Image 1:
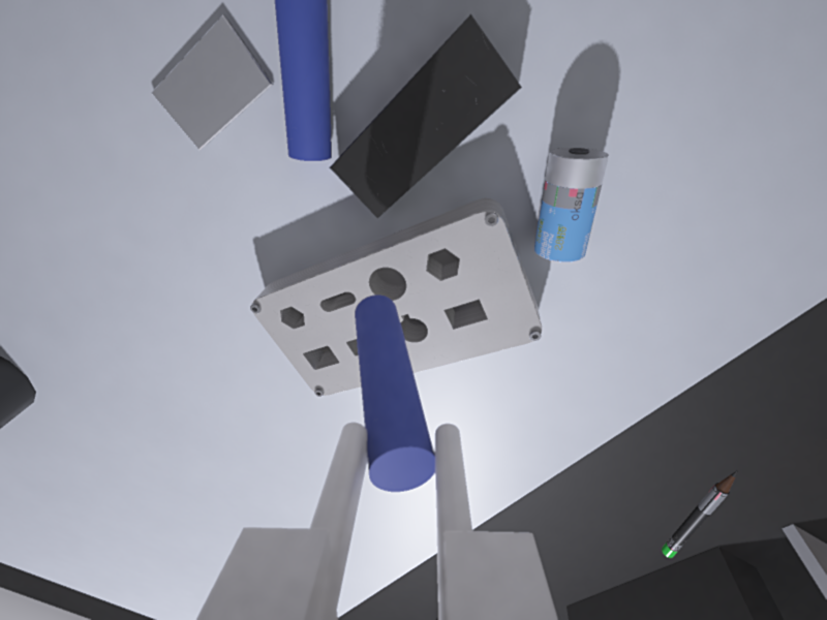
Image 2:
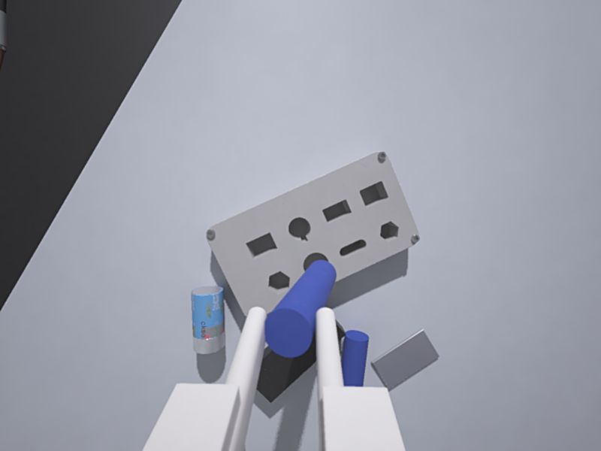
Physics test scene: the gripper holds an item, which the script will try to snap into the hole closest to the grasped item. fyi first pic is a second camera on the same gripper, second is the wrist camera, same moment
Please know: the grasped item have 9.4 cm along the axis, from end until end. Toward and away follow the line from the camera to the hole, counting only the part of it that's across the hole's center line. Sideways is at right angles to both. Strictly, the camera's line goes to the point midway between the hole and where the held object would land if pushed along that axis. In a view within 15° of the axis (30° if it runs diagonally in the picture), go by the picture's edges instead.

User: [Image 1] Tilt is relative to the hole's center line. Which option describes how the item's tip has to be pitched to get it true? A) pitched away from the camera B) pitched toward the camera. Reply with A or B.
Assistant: B
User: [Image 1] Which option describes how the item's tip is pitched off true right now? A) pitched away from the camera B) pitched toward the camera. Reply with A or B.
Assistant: A
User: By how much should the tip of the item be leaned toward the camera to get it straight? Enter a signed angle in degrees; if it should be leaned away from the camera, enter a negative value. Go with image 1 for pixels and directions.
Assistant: 8°
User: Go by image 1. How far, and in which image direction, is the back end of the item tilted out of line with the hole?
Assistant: 16° to the right
